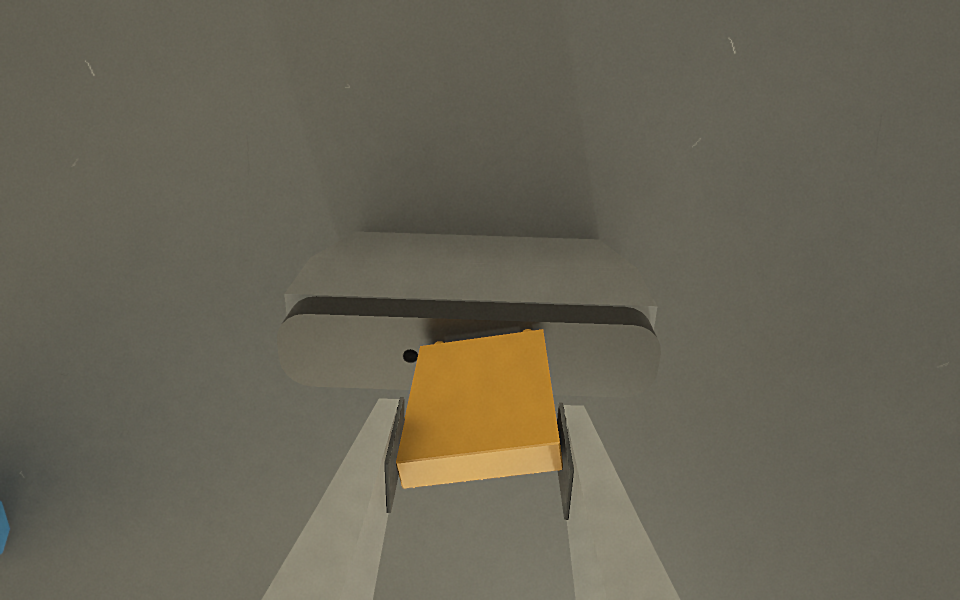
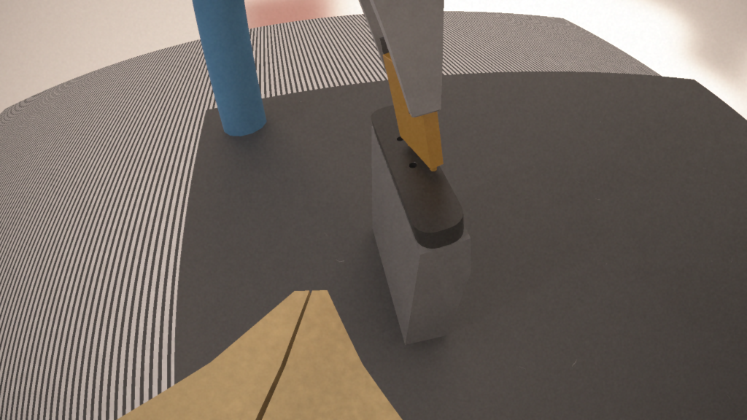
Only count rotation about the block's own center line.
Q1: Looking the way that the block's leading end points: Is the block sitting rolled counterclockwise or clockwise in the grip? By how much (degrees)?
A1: Counterclockwise, 11°

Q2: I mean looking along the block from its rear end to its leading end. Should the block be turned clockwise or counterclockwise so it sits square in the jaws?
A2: Clockwise
